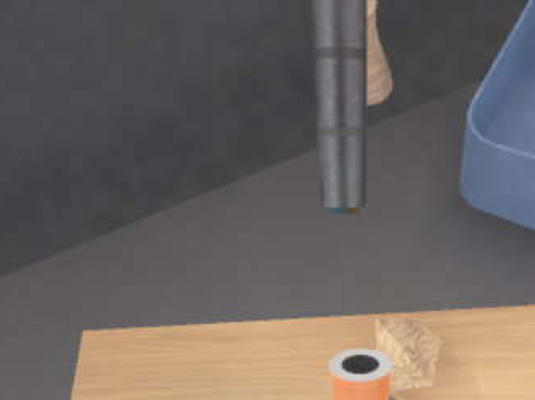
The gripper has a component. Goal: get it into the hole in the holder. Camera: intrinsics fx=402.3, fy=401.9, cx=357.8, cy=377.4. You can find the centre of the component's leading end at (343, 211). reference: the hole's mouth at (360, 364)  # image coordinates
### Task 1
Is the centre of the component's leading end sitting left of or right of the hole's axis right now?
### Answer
Left

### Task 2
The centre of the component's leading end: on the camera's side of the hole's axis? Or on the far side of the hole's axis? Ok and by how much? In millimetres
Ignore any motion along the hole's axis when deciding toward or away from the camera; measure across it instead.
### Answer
0.4 mm to the camera's side

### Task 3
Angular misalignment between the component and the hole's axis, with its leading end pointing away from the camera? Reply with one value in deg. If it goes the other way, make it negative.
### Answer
-1

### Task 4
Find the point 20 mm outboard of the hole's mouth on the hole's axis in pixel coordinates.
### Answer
(358, 248)

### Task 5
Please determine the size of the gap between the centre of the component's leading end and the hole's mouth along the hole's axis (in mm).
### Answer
25.2

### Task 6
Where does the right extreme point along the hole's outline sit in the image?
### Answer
(379, 363)

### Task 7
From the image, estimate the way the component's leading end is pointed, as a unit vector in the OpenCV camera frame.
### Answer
[0.01, 0.85, 0.53]

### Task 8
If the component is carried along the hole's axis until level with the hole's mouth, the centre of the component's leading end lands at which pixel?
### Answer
(348, 365)

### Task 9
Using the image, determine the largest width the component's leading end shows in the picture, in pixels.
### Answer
32

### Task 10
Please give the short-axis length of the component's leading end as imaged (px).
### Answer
5

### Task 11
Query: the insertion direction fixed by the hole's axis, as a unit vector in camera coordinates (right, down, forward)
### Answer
[0.02, 0.84, 0.54]

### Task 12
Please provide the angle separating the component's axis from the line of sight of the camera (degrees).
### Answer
81

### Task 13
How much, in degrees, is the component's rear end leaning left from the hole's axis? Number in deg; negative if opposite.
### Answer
-1

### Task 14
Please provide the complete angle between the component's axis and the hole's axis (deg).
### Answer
1
